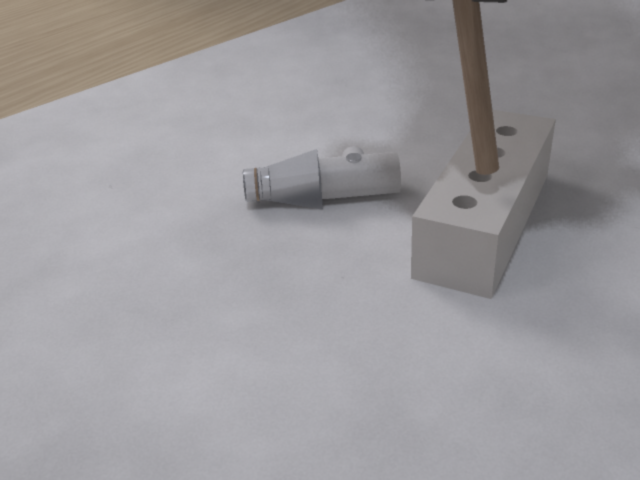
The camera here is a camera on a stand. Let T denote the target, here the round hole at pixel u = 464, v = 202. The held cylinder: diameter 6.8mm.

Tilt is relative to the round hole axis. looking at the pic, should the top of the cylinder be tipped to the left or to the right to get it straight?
right

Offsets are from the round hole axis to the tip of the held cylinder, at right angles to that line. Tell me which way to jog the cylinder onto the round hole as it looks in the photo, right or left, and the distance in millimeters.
Left, 5.8 millimeters

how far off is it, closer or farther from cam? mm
farther, 6.9 mm

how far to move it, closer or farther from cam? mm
closer, 6.9 mm
